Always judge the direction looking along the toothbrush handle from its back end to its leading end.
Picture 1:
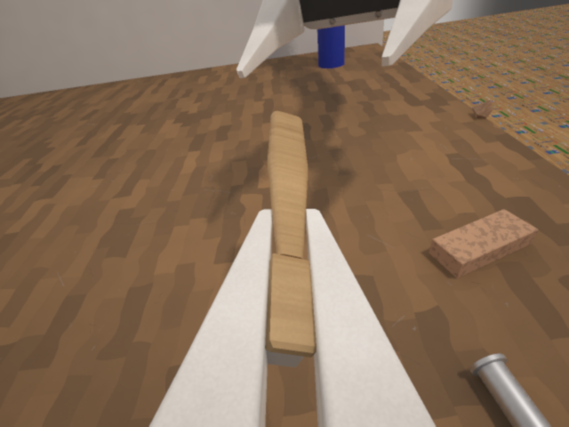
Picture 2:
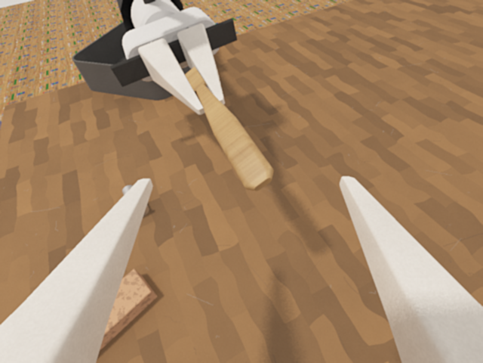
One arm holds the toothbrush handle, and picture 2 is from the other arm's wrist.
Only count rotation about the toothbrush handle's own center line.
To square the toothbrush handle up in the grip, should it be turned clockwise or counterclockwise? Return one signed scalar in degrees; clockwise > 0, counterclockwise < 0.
-18
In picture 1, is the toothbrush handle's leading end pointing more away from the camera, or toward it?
Away
